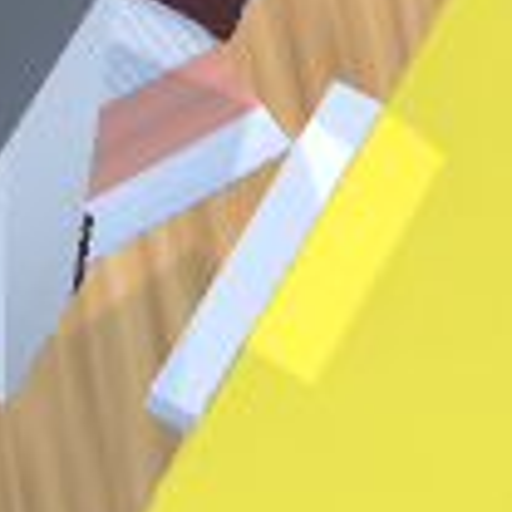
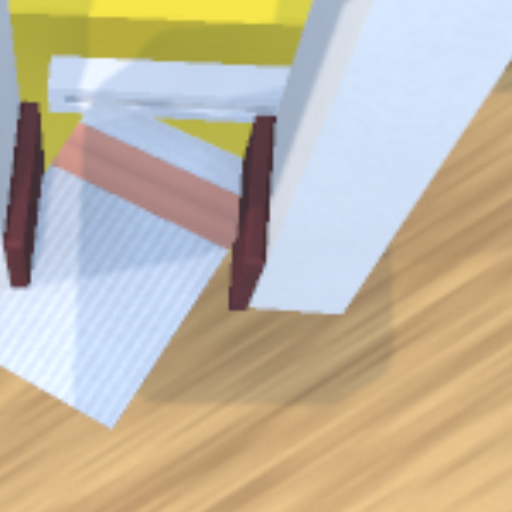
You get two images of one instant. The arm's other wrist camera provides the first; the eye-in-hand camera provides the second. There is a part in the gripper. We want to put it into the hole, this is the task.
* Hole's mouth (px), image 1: (237, 244)
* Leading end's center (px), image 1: (168, 217)
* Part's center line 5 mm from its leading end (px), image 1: (130, 164)
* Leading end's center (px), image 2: (185, 133)
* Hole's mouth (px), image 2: (168, 106)
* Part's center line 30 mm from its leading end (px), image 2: (36, 355)
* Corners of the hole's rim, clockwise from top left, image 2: (64, 97), (276, 108), (274, 115), (65, 104)
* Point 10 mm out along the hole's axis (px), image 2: (161, 187)
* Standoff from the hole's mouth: 5.2 mm
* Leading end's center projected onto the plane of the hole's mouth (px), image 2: (189, 90)
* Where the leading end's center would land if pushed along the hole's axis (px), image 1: (231, 251)
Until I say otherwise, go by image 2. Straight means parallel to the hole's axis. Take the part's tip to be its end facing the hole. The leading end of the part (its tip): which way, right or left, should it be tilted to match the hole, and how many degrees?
Left, 27°
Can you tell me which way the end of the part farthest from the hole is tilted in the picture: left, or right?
Left
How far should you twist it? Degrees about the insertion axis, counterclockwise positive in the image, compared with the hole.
-9
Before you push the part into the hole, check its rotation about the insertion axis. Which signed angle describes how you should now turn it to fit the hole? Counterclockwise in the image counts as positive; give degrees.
-9°
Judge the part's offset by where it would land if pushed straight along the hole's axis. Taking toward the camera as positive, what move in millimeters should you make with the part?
-3.6 mm
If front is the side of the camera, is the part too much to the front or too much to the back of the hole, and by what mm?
Too much to the front, 3.6 mm.
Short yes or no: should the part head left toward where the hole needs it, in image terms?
Yes
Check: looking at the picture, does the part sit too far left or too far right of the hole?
Too far right
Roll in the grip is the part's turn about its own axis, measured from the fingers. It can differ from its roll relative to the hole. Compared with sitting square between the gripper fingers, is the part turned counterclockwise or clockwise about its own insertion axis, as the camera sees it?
Counterclockwise
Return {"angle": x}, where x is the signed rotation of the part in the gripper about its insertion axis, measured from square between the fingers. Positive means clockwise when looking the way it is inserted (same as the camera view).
{"angle": -9}
